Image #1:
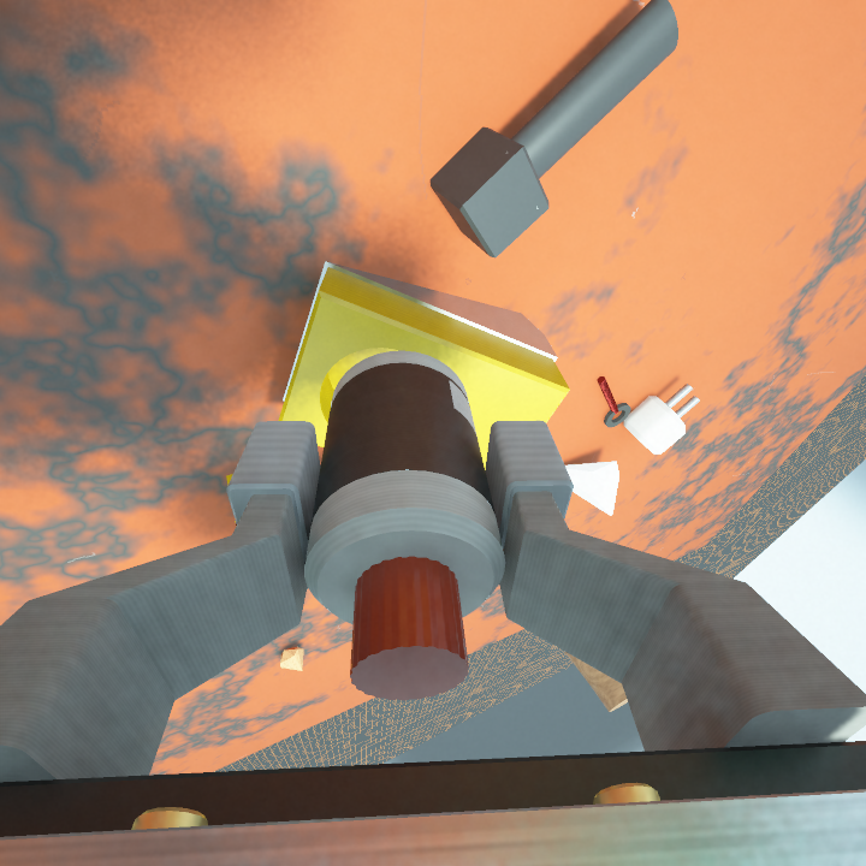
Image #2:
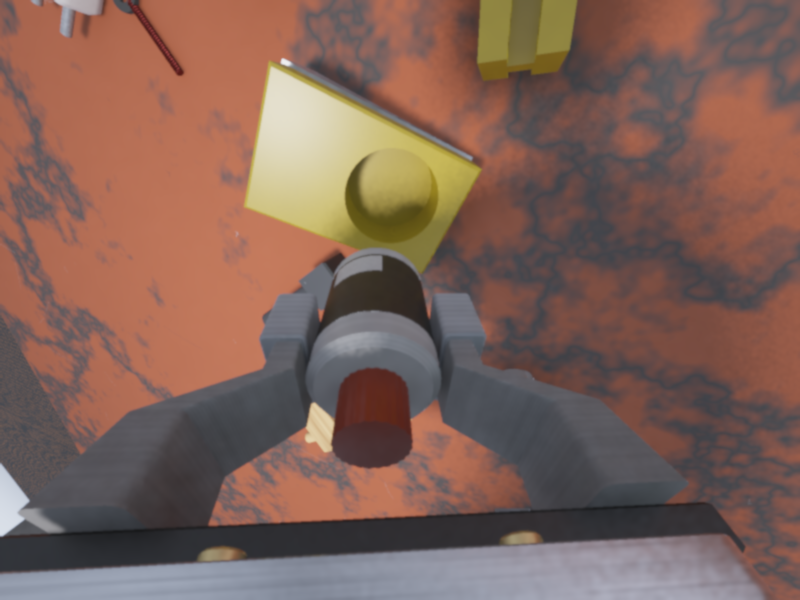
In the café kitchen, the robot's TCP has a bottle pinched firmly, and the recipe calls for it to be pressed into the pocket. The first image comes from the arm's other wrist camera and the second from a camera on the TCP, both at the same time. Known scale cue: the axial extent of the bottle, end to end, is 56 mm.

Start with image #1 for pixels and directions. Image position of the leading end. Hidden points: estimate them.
(400, 405)
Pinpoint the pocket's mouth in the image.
(381, 403)
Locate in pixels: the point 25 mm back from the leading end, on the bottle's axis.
(403, 489)
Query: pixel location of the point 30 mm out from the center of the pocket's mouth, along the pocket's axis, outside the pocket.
(377, 471)
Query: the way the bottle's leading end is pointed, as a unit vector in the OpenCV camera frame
[-0.07, -0.63, 0.78]
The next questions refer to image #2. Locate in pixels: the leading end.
(377, 286)
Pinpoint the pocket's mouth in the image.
(391, 199)
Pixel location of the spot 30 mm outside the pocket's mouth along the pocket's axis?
(396, 231)
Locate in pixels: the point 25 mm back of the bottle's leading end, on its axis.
(375, 334)
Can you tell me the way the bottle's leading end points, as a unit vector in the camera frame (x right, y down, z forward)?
[-0.03, -0.54, 0.84]
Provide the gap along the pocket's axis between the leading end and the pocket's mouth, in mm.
31
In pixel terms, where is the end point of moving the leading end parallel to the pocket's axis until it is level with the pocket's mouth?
(376, 246)
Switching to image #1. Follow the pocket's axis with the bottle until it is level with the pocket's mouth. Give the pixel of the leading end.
(400, 343)
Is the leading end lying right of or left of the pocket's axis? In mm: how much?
5 mm right
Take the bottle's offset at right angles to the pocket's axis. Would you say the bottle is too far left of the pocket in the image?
No
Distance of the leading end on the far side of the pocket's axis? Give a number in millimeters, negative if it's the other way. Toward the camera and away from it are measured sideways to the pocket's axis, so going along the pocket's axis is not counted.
-19
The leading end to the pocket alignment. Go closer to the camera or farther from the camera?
farther
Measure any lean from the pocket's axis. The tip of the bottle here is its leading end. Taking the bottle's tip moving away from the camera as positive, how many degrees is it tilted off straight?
-2°
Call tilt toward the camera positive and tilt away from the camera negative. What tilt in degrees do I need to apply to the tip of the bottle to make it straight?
-2°
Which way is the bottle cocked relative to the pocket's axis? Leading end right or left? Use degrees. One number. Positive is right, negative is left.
-1
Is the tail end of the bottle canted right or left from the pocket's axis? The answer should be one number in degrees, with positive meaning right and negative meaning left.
1
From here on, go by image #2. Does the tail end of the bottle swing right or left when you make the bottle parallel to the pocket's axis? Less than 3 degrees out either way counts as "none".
none
